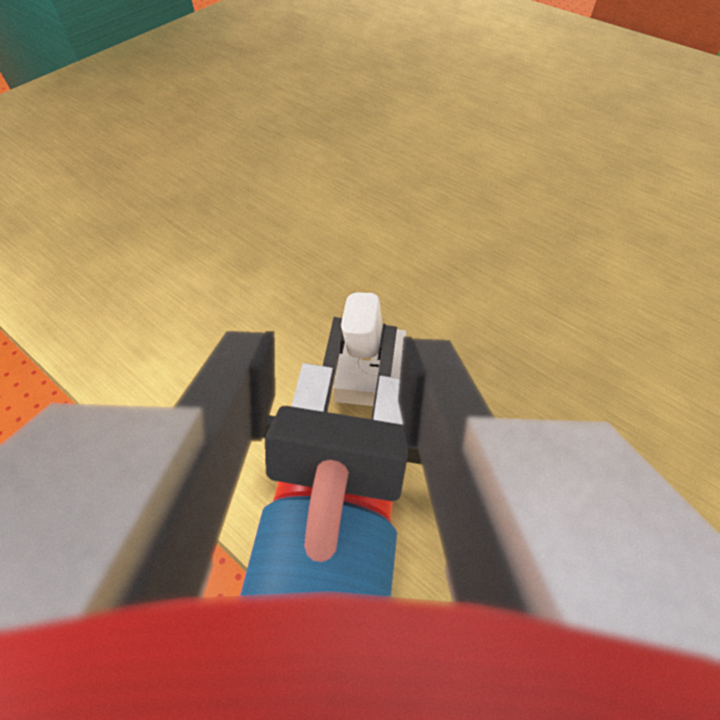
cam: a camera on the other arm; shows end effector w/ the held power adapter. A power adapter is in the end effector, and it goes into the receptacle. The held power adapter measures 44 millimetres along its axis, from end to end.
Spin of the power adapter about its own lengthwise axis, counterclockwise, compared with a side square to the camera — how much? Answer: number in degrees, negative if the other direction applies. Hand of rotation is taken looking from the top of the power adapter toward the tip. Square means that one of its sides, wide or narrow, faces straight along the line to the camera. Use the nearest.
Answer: -16
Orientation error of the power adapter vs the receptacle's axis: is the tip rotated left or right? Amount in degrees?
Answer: 7 deg right
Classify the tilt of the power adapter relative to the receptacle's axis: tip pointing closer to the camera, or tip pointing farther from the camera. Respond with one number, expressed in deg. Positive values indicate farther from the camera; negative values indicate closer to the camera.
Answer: 1
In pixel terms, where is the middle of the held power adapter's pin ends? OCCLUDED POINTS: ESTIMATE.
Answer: [367, 352]
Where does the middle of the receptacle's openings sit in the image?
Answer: [375, 357]
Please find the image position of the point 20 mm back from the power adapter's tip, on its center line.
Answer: [364, 334]
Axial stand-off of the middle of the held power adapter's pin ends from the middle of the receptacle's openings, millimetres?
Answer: 5.7 mm
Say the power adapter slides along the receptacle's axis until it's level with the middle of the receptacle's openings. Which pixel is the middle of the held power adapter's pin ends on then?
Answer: [367, 356]
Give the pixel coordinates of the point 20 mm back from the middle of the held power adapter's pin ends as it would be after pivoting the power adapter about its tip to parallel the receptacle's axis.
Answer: [368, 334]
